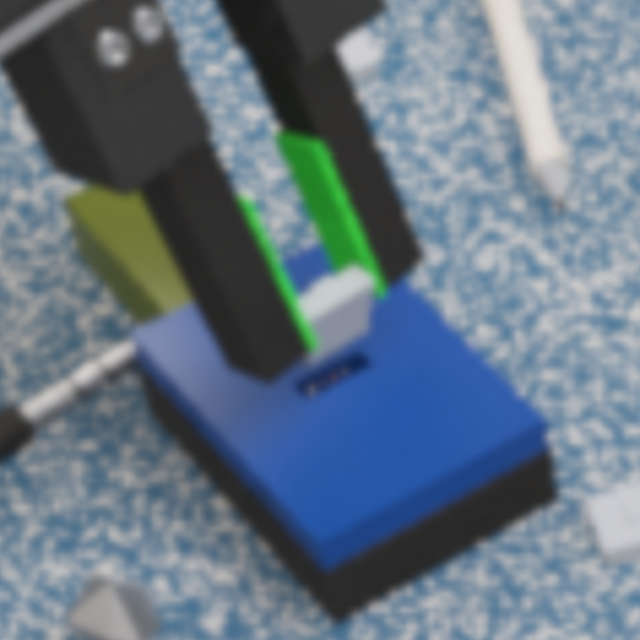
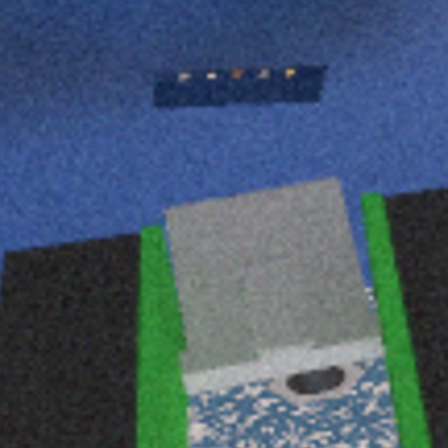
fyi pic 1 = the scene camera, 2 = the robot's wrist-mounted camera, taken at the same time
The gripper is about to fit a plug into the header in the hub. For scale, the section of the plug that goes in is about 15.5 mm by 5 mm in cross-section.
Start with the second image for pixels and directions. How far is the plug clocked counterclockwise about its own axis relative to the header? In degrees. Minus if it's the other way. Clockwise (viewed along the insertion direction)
8
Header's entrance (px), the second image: [239, 87]
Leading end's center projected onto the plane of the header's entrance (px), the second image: [236, 101]
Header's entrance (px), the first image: [333, 374]
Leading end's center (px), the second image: [251, 201]

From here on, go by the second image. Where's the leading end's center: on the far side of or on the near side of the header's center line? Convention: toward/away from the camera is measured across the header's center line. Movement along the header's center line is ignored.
Far side

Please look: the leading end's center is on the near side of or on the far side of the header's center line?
Far side
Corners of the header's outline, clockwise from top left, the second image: [155, 72], [327, 65], [320, 101], [152, 108]
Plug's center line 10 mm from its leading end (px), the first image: [331, 308]

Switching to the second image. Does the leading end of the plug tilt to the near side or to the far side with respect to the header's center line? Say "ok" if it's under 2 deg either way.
Near side

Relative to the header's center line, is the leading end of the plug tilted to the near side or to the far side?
Near side
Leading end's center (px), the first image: [330, 341]

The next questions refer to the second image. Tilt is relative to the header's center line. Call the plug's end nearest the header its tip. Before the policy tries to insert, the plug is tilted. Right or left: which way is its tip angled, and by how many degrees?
Left, 3 degrees

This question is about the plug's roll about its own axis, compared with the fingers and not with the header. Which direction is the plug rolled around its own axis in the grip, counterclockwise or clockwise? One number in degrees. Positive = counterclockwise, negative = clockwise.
-5
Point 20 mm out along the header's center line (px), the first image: [319, 303]
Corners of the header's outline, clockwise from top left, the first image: [292, 384], [359, 349], [374, 364], [306, 399]
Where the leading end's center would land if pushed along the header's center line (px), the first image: [338, 380]
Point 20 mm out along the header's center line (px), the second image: [268, 274]
